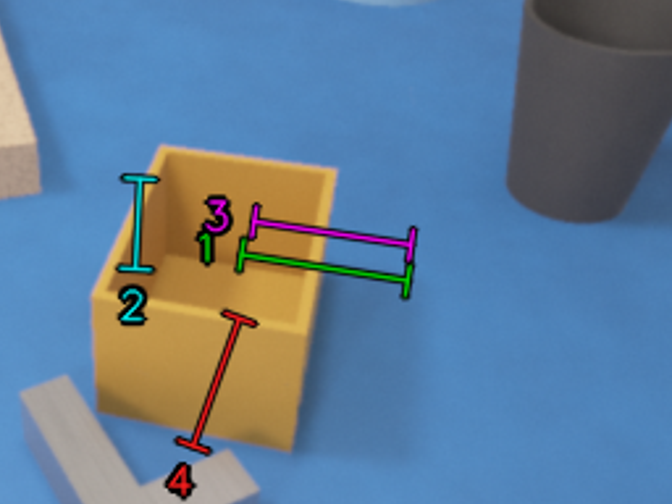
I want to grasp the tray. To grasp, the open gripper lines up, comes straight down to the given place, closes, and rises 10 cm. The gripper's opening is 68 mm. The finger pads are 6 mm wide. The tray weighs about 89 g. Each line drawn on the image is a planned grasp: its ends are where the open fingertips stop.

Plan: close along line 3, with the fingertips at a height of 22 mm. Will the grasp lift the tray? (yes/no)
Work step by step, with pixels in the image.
Open fingertips: (254, 221) and (411, 244)
Way in: clear.
Between the pads: nothing. They close 3 mm to the side of it.
Answer: no
